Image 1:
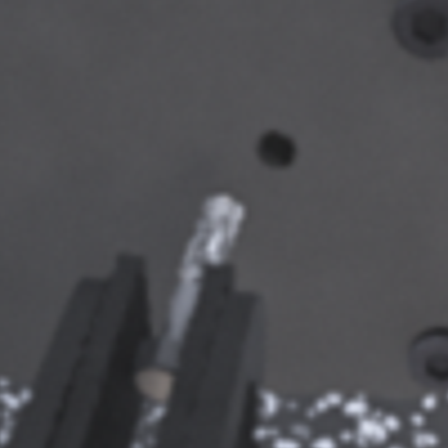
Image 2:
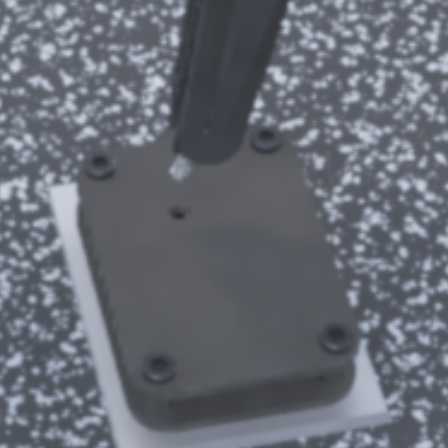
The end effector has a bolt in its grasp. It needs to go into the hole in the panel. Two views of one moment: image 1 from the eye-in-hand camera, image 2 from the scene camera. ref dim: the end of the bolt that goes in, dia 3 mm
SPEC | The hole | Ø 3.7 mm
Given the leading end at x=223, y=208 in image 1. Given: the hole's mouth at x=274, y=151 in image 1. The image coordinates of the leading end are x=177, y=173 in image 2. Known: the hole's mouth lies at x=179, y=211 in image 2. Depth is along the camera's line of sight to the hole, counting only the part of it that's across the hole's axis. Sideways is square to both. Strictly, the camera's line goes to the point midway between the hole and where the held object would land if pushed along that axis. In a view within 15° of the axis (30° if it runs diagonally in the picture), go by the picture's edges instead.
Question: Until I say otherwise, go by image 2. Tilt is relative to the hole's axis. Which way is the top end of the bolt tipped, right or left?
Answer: It's tipped right.
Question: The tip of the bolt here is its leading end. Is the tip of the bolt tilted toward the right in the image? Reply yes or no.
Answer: no
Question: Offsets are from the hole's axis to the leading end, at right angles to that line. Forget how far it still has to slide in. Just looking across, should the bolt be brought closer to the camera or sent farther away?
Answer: farther away
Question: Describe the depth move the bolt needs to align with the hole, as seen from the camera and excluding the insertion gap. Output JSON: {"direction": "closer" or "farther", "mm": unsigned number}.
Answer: {"direction": "farther", "mm": 2}
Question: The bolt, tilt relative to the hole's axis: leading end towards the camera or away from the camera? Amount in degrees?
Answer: 0°
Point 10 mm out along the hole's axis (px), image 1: x=252, y=204
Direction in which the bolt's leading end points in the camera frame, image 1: [0.16, -0.76, 0.63]
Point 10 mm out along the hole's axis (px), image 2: x=180, y=176
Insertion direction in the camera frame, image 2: [0.02, 0.59, 0.80]
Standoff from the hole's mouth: 13 mm
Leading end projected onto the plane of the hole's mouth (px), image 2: x=175, y=218
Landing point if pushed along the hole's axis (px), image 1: x=255, y=139
